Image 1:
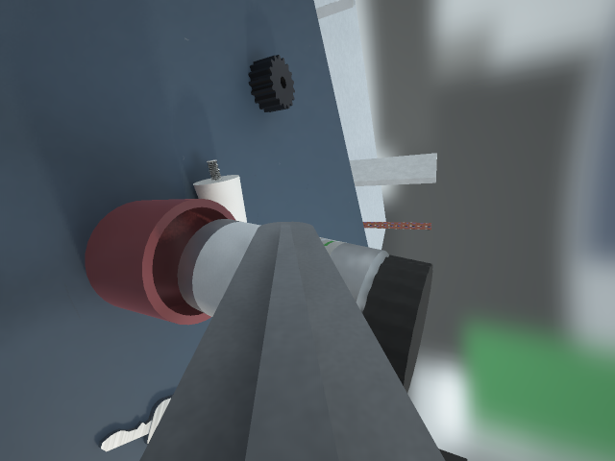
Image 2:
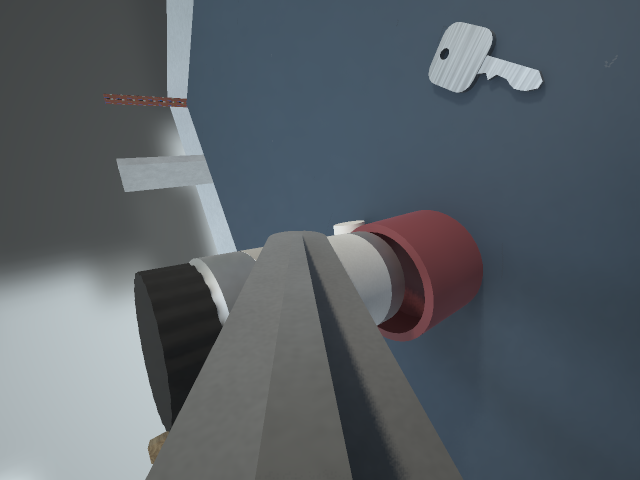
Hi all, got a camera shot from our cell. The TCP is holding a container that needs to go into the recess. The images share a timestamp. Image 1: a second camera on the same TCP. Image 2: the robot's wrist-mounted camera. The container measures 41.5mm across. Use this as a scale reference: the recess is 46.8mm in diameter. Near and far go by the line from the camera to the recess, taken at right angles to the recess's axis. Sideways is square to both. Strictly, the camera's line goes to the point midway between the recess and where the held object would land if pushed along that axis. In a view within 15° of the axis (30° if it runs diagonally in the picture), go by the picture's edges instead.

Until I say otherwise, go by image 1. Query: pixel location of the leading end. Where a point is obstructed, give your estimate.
(217, 263)

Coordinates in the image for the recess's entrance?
(204, 260)

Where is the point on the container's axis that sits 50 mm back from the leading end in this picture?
(313, 295)

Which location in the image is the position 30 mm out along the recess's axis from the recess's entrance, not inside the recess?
(259, 266)

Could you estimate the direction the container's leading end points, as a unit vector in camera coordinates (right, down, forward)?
[-0.85, -0.16, 0.50]

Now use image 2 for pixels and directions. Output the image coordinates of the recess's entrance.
(378, 282)

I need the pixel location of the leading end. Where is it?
(366, 275)

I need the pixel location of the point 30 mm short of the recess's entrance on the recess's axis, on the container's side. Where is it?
(325, 306)

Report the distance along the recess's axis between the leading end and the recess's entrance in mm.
3 mm

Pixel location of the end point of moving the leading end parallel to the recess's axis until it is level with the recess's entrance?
(371, 274)

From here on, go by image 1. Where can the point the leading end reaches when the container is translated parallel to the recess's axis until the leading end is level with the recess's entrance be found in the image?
(213, 263)

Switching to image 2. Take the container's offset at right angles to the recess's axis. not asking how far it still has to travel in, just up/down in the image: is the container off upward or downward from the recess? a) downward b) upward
b

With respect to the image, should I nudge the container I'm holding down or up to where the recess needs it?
down

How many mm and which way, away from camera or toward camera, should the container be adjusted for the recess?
2 mm toward the camera.

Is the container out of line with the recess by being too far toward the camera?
No

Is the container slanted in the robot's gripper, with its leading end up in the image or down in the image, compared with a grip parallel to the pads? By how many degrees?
Down, 2°

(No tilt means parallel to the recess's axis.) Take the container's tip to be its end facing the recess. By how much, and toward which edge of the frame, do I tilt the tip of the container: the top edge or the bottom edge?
2° toward the top edge

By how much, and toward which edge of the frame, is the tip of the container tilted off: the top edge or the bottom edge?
2° toward the bottom edge

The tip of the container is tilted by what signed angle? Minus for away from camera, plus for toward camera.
-8°

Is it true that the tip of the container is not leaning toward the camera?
Yes

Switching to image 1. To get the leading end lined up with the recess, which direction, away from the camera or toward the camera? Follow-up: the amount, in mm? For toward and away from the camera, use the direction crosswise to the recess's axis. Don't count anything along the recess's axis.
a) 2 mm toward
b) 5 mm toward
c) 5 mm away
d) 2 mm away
b

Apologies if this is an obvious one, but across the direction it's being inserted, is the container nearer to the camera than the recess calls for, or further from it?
further
